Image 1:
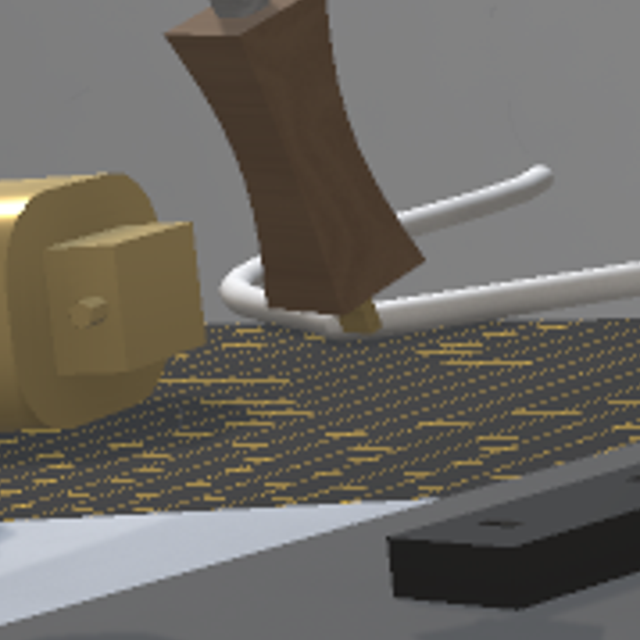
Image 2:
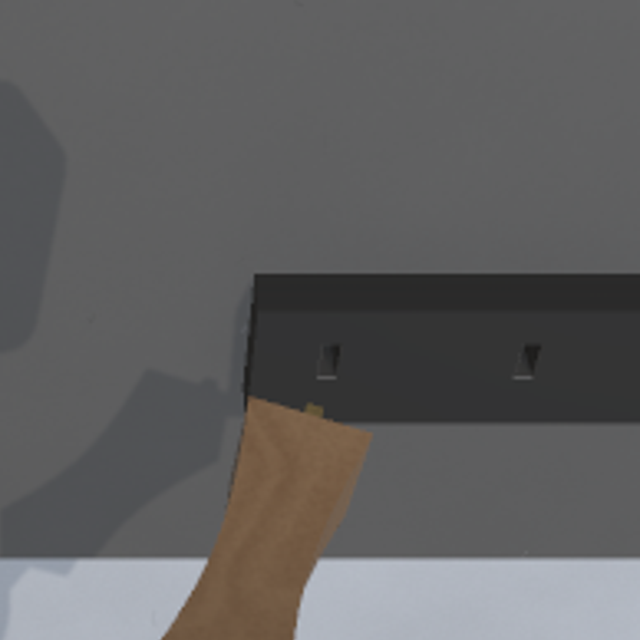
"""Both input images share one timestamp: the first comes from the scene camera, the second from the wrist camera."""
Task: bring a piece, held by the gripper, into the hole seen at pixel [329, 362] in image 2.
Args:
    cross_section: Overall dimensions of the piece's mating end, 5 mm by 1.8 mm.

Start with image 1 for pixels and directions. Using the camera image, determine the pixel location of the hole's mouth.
[500, 523]

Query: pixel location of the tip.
[362, 329]

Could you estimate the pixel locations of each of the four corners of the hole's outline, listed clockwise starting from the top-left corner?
[476, 523], [489, 519], [524, 522], [511, 526]

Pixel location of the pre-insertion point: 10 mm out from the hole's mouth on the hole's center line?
[489, 430]

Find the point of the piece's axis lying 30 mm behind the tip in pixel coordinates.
[270, 82]

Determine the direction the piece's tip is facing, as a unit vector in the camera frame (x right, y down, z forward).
[0.34, 0.92, 0.21]

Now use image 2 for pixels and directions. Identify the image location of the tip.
[311, 420]

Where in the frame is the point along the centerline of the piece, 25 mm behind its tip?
[247, 603]

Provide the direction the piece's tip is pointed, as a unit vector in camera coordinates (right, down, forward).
[0.32, -0.77, 0.56]

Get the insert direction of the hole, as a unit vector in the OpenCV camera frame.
[0.00, -0.80, 0.60]

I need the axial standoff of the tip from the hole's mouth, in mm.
22 mm

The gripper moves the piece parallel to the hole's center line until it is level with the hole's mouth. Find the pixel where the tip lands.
[295, 284]

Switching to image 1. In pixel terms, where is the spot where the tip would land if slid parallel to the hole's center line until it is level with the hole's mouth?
[386, 527]

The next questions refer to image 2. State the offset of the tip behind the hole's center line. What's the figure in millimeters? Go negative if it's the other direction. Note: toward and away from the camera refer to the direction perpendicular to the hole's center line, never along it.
-13

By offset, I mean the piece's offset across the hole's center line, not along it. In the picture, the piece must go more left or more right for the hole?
More right

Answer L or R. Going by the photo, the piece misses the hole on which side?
L

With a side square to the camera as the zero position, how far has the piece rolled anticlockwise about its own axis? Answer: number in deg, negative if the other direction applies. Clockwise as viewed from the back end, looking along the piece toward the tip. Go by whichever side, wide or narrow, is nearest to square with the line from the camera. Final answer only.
2

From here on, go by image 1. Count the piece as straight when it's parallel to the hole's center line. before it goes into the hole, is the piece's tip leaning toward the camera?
no

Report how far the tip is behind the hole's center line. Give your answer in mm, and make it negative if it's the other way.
5

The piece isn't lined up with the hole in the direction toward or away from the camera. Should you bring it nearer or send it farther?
Nearer
